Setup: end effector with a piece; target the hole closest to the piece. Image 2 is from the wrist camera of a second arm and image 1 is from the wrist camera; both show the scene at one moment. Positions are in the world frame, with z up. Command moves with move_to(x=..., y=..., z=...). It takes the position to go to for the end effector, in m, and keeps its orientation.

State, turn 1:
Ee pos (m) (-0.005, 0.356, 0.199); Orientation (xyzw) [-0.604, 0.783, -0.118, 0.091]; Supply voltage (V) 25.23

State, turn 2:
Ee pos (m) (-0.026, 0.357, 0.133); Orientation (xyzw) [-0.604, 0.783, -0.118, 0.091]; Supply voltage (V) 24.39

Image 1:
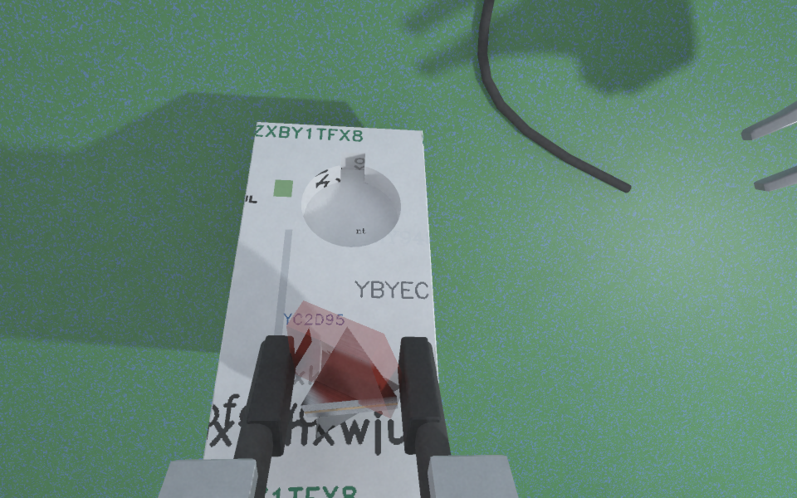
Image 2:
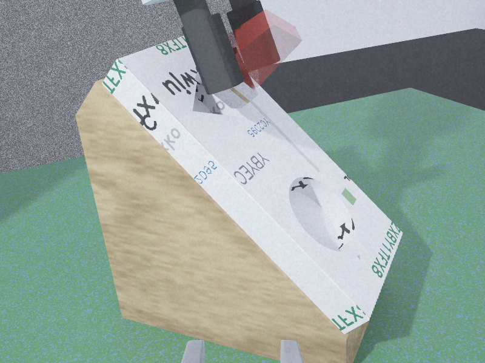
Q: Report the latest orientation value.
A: [-0.604, 0.783, -0.118, 0.091]
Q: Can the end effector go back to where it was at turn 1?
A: move_to(x=-0.005, y=0.356, z=0.199)
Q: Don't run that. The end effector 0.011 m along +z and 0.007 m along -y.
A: move_to(x=-0.026, y=0.350, z=0.144)
